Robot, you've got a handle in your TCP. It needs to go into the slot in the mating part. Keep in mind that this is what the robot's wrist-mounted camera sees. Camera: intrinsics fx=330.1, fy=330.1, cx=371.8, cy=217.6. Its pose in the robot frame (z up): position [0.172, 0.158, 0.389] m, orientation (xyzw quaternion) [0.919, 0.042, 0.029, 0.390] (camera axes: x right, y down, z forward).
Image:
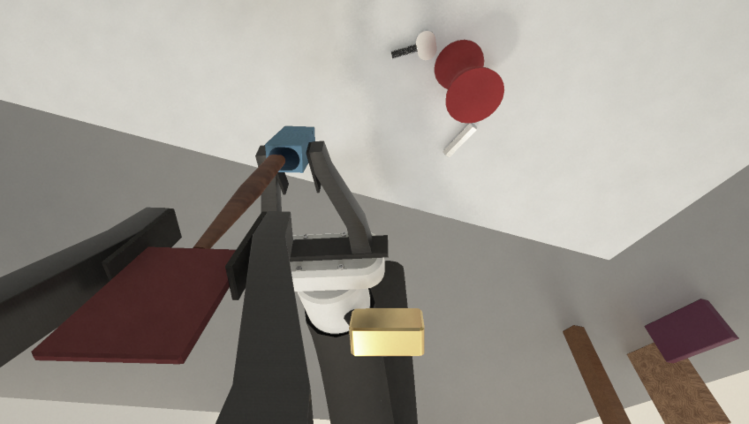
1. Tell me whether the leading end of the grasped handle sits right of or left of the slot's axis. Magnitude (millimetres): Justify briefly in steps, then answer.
Leading end at (278, 157), slot at (284, 159)
Gap along the axis ≈ 1.6 mm
Pushed straight in, it lands at (278, 157)
Its miss has a component of 5.0 px left
Scale that way ≈ 1.76 px/mm
Offset = 5.0 / 1.76 = 2.8 mm
Answer: Left, 2.8 mm

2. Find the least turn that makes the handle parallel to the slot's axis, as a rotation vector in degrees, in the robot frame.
[0, 0, 0]

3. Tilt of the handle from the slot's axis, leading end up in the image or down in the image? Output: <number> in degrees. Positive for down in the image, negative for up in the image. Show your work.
Leading end at (278, 157)
50 mm back along its center line: (248, 193)
If it were straight, that would be at (248, 193)
The difference has a component of 0.1 px down in the image
At about 2.19 px/mm, that's 0.1 / 2.19 = 0.0 mm
Its back end leans asin(0.0 / 50) = 0° that way
Answer: 0

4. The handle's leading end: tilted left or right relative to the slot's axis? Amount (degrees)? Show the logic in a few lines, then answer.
Leading end at (278, 157)
50 mm back along its center line: (248, 193)
If it were straight, that would be at (248, 193)
The difference has a component of 0.3 px left
At about 2.33 px/mm, that's 0.3 / 2.33 = 0.1 mm
Its back end leans asin(0.1 / 50) = 0° that way
Answer: 0°

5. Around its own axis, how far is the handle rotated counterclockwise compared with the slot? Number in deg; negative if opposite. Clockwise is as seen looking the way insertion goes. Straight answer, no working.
0

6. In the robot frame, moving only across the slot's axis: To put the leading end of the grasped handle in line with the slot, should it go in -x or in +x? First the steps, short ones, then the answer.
Move right ≈ 2.8 mm, along [0.99, 0.10, 0.02]
Move down in the image ≈ 1.1 mm, along [0.09, -0.94, 0.32]
x: 2.8 × 0.99 + 1.1 × 0.09 = 2.9 mm
Answer: +x

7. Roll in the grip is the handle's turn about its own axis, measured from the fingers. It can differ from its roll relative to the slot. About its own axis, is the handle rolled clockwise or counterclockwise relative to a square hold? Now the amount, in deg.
0°

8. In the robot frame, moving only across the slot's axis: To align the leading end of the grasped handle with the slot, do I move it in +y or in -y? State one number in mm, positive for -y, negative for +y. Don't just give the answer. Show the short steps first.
Move right ≈ 2.8 mm, along [0.99, 0.10, 0.02]
Move down in the image ≈ 1.1 mm, along [0.09, -0.94, 0.32]
y: 2.8 × 0.1 + 1.1 × -0.94 = -0.8 mm
Answer: 0.8
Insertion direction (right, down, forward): [0.00, -0.46, 0.89]
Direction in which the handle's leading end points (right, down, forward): [0.01, -0.46, 0.89]
